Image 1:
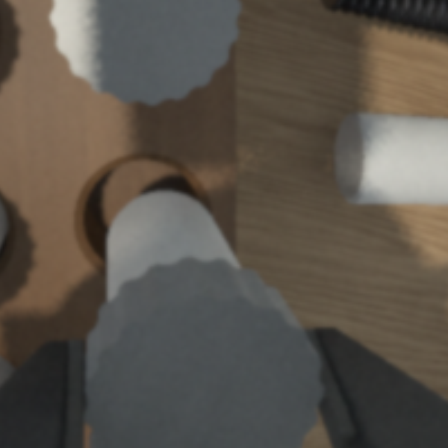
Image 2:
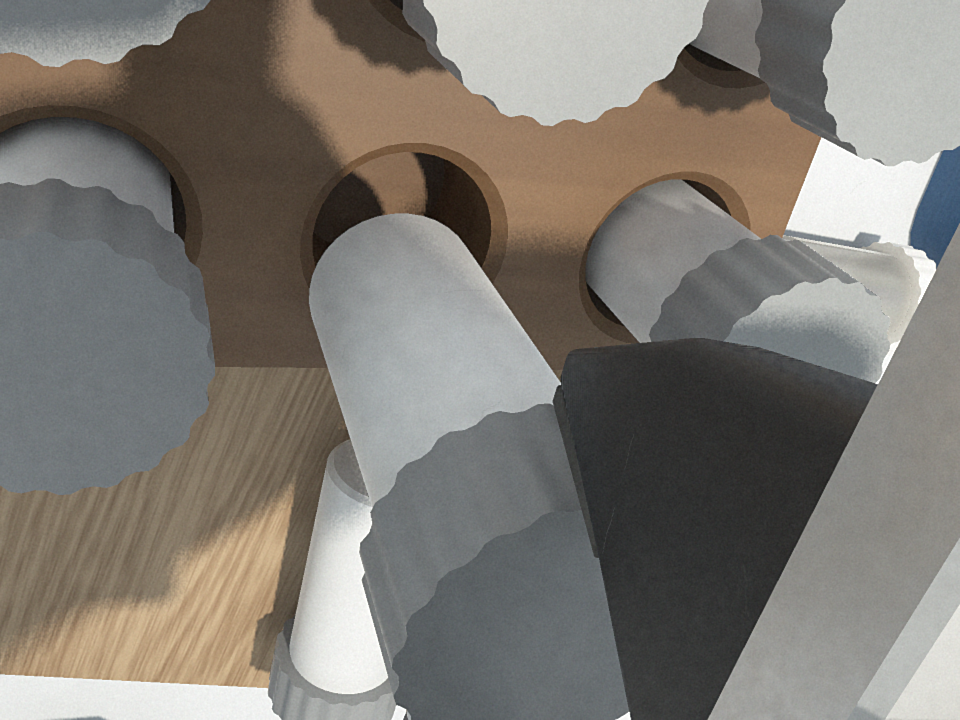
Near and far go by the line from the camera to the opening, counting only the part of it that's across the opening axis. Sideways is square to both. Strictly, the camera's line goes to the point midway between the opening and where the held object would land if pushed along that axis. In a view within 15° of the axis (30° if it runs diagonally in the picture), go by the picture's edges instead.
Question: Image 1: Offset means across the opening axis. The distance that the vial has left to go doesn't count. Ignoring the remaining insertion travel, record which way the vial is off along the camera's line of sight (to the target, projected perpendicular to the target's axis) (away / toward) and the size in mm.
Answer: Away, 3.8 mm
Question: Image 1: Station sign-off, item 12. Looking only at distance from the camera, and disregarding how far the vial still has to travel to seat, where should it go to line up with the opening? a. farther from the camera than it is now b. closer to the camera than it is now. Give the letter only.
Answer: b
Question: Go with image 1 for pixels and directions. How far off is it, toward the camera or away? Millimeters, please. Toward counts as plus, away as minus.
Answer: -3.8 mm
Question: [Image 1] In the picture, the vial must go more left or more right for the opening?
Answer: More left
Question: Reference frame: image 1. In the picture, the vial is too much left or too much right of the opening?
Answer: Too much right
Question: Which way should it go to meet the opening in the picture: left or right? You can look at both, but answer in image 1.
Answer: Left
